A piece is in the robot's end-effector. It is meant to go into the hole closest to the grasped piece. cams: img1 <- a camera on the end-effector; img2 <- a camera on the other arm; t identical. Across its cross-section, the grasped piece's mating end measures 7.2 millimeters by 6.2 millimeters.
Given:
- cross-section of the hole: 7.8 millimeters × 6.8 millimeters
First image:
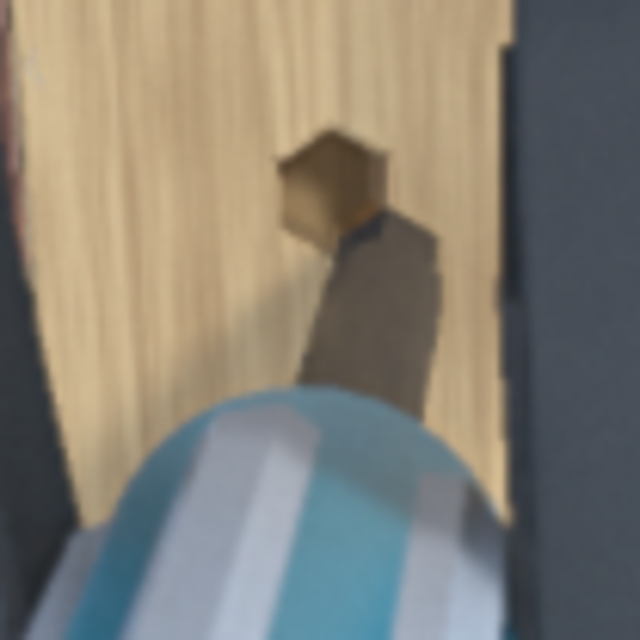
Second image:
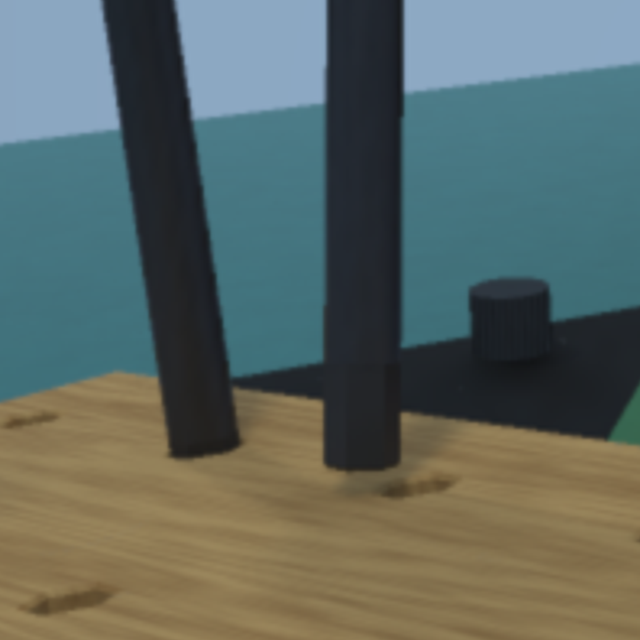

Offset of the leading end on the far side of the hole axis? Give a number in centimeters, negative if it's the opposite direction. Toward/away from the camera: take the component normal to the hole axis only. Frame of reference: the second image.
0.14
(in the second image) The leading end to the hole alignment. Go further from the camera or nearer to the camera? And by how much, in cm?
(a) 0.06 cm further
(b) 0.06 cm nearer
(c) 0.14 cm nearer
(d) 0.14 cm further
c
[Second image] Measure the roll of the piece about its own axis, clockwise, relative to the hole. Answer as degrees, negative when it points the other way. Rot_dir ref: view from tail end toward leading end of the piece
0
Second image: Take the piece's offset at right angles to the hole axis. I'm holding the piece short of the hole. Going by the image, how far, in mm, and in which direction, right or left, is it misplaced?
4.8 mm, left
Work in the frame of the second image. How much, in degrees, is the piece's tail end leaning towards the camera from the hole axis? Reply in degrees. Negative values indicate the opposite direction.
-6
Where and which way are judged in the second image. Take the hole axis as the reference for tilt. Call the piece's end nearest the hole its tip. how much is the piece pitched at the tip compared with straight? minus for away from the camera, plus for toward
+6°
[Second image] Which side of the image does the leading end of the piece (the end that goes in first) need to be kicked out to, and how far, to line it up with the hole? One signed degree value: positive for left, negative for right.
-8°
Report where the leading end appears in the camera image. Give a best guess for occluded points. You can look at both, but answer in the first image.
[391, 265]
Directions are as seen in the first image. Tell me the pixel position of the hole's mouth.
[334, 195]
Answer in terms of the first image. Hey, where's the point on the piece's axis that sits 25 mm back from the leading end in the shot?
[367, 364]
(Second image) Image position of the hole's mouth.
[416, 485]
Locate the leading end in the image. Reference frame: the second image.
[361, 467]
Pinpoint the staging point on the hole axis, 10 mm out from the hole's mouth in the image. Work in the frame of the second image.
[402, 381]
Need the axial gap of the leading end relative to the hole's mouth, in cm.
0.22 cm
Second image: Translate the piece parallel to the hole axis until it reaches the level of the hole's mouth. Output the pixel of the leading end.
[365, 490]
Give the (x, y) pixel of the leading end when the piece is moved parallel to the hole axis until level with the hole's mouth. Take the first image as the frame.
[387, 258]
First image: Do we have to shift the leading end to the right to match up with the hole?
No
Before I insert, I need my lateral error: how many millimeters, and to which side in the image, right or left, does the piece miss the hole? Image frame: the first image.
3.2 mm, right
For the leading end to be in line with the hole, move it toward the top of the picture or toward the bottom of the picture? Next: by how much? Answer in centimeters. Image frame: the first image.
Up, 0.38 cm
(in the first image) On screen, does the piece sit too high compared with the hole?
No
